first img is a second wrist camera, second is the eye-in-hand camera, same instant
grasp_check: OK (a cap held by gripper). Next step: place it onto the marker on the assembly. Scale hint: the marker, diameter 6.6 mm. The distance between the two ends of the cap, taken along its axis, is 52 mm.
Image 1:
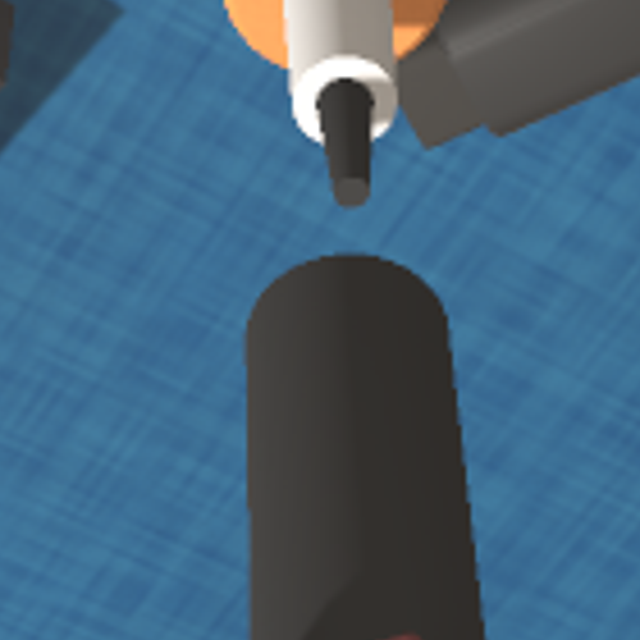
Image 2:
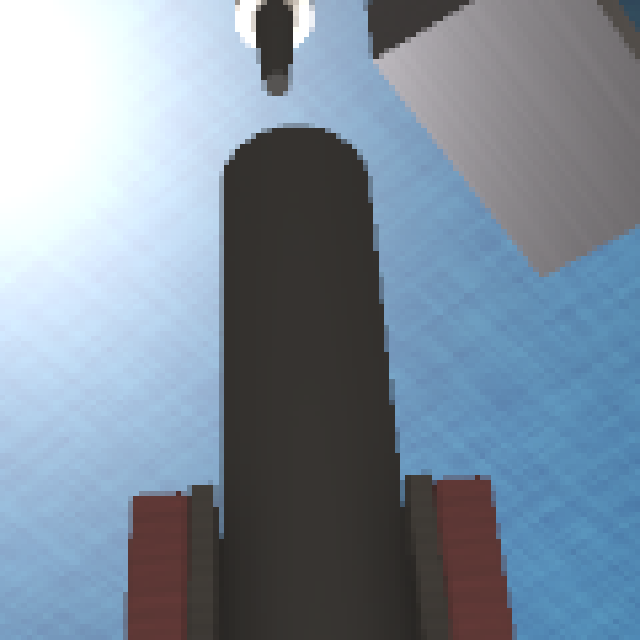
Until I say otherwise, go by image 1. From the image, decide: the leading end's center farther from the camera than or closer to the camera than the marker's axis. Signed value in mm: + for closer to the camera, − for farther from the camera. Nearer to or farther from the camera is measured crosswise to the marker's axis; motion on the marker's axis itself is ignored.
-1.2
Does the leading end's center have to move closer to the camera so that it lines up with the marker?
yes
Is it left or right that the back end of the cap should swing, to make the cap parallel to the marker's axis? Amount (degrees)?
0°
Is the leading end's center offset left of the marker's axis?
yes
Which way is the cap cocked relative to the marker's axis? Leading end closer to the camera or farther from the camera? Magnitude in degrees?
0°
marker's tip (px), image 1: (351, 192)
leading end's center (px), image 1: (347, 335)
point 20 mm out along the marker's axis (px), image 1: (368, 414)
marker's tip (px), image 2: (276, 84)
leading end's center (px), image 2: (295, 185)
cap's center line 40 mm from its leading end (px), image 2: (317, 611)
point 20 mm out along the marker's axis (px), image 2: (283, 246)
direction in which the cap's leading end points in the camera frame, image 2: [-0.03, -0.58, 0.81]
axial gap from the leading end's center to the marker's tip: 11.6 mm
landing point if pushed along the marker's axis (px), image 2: (290, 95)
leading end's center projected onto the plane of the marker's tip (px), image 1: (338, 212)
